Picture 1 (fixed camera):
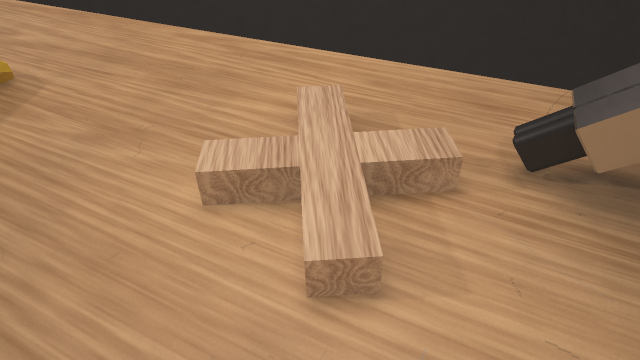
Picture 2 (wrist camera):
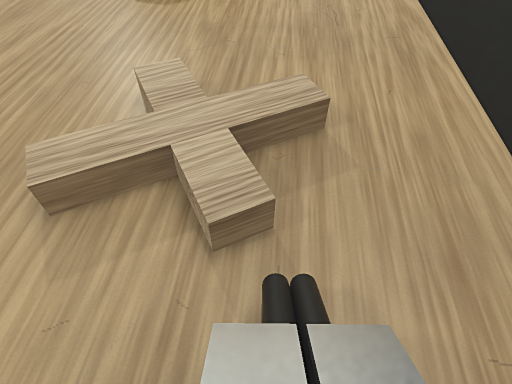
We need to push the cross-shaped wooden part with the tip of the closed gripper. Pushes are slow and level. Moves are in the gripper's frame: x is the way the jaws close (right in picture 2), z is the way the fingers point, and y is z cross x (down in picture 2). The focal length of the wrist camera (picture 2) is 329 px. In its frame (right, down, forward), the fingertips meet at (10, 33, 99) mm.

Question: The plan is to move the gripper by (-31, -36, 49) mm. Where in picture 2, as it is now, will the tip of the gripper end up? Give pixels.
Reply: (206, 160)

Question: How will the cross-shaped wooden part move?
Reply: It slides along with almost no turn.

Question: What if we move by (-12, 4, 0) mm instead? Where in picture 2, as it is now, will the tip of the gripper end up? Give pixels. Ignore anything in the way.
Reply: (248, 313)

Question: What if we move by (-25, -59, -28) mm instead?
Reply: (171, 89)

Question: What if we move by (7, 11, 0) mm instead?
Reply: (311, 332)
